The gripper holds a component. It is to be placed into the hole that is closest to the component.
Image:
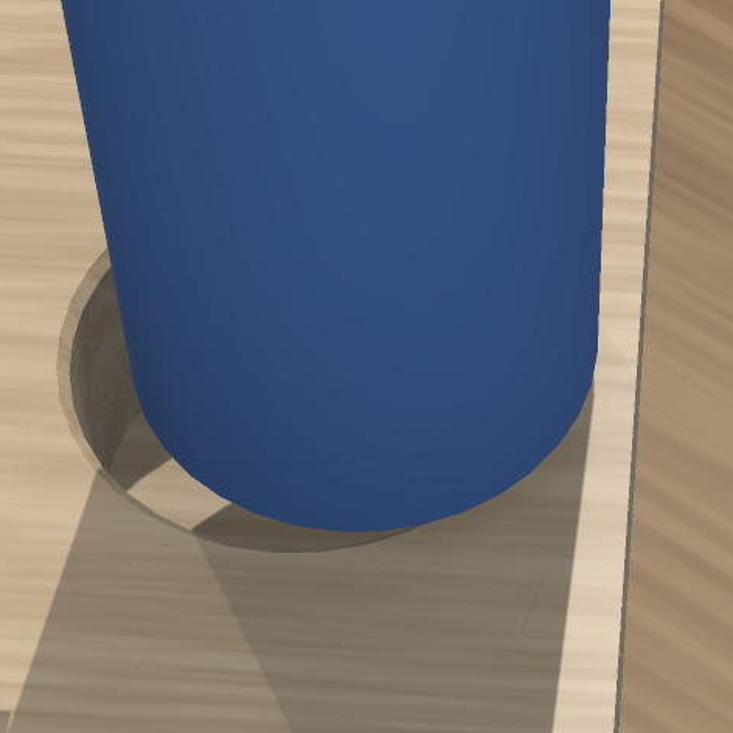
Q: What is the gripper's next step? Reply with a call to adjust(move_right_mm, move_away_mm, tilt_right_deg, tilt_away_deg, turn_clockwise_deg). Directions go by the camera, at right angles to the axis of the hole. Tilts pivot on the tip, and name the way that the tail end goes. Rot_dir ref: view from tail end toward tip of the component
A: adjust(-5.0, 2.7, 0, 1, 0)
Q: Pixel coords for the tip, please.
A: [364, 338]
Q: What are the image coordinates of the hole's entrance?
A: [306, 346]
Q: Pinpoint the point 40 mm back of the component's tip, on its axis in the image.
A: [339, 6]
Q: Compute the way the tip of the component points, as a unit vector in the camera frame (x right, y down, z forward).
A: [-0.01, 0.58, 0.81]
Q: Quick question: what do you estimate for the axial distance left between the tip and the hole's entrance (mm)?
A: 4 mm
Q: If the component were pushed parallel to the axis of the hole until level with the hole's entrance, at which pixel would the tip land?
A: [367, 364]
